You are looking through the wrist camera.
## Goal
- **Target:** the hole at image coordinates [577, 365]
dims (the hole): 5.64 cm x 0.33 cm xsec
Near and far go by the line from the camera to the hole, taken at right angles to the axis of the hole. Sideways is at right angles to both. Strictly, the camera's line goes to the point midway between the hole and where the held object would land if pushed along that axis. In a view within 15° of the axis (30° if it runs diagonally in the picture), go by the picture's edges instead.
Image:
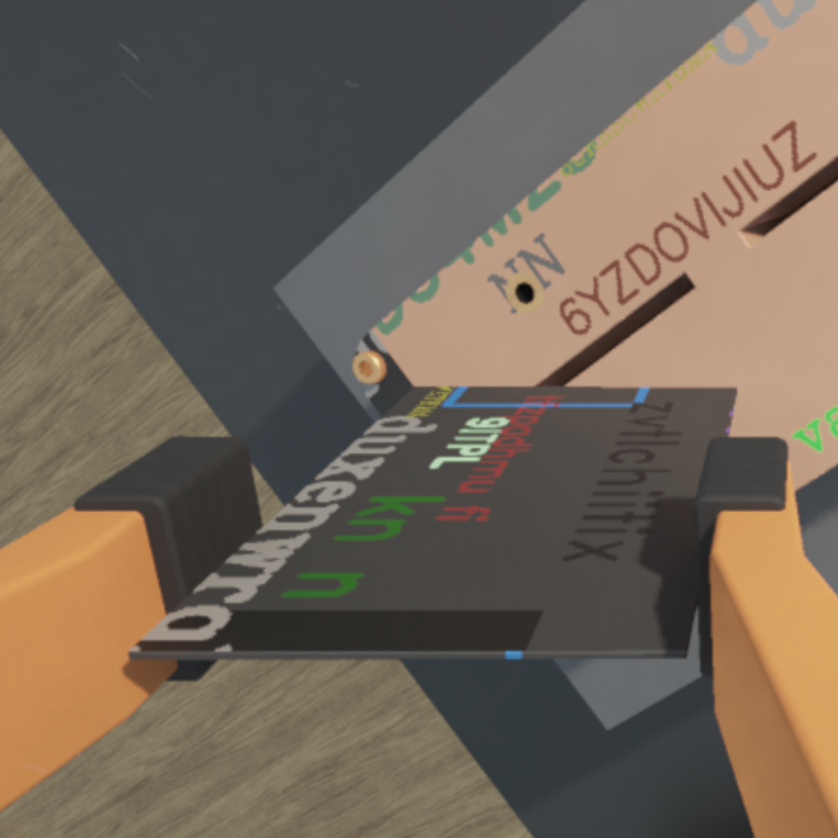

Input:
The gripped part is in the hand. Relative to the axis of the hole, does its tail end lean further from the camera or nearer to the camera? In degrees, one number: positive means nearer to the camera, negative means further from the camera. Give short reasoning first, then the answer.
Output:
Tip at [576, 388]
50 mm back along its center line: [501, 507]
If it were straight, that would be at [403, 483]
The difference has a component of 64.2 px nearer to the camera
At about 6.53 px/mm, that's 64.2 / 6.53 = 9.8 mm
Its tail end leans asin(9.8 / 50) = 11° that way, so its tip points further from the camera
Answer: 11
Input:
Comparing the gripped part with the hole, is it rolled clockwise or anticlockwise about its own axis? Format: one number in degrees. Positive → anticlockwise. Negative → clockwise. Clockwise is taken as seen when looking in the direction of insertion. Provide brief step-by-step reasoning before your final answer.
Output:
Across its tip, its midline runs from [424, 388] to [729, 389]
Matched to the hole, that would run from [464, 473] to [695, 299]
So it's rolled about 37° clockwise
Answer: -37
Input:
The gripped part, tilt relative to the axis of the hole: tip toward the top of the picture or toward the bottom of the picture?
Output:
up
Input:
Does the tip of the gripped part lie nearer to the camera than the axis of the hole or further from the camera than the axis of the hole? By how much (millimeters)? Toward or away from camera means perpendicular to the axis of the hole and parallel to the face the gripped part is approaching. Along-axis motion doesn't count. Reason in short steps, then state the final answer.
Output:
Tip at [576, 388], hole at [577, 365]
Gap along the axis ≈ 18.5 mm
Pushed straight in, it lands at [621, 364]
Its miss has a component of 38.9 px nearer to the camera
Scale that way ≈ 4.81 px/mm
Offset = 38.9 / 4.81 = 8.1 mm
Answer: 8.1 mm nearer
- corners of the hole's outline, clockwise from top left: [470, 435], [684, 272], [695, 287], [480, 448]
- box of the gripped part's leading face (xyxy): [423, 386, 729, 391]
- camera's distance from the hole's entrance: 21.4 cm
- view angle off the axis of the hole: 29°
